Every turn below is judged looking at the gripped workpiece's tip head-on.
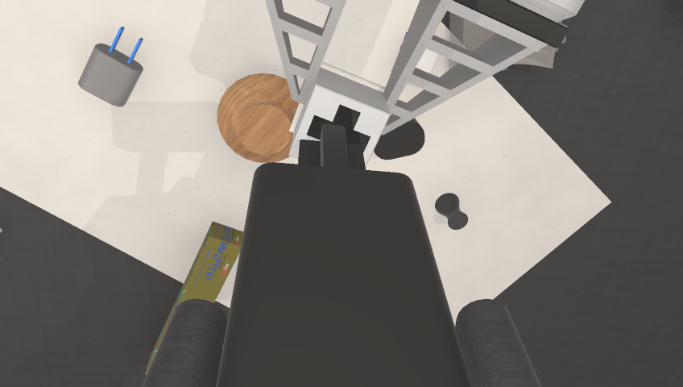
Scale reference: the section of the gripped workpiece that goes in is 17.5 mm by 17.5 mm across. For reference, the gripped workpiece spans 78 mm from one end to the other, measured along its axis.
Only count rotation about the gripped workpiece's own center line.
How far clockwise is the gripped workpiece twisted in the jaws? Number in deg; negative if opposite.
-8
